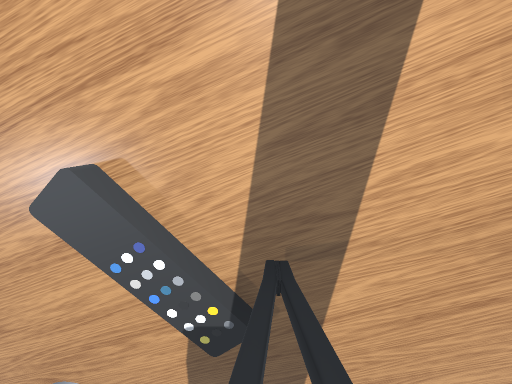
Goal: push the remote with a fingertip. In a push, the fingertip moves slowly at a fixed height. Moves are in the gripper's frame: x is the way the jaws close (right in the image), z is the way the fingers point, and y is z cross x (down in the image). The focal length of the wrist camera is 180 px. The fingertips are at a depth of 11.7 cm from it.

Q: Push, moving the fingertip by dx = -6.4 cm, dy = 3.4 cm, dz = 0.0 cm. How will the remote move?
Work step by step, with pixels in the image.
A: The push goes from [276, 267] to [184, 305].
In the image, it goes mostly left.
The center of mass is at [159, 269]. Projected to the push's height, it's at [156, 272].
The push's line passes below the center of mass.
Pushing left, below the center of mass, turns it clockwise.
Answer: It slides, and turns clockwise by about 20° (seen from above).
